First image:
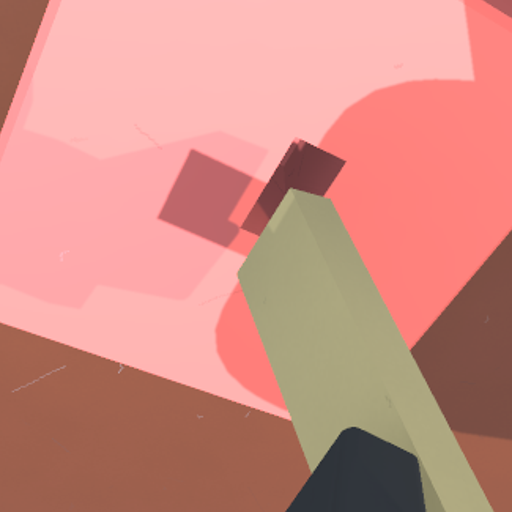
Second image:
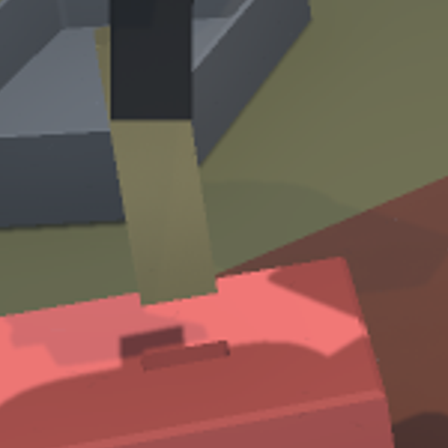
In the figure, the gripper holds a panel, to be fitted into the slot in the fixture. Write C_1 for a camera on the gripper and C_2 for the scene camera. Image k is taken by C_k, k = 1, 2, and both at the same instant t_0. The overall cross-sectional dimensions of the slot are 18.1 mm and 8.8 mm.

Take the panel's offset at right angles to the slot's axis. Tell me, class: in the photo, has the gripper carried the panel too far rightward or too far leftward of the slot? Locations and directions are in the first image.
It has carried it too far leftward.
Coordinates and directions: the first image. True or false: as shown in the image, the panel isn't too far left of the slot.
False
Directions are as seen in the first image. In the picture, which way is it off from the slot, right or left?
left
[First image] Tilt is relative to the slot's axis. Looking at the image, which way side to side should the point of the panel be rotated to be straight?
Right
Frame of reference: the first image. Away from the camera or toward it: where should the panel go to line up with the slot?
Away from it
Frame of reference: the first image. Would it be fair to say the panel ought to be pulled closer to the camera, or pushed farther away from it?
pushed
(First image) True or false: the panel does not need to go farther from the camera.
False
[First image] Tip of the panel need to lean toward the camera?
No
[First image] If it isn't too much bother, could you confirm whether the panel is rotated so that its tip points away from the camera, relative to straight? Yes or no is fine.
No
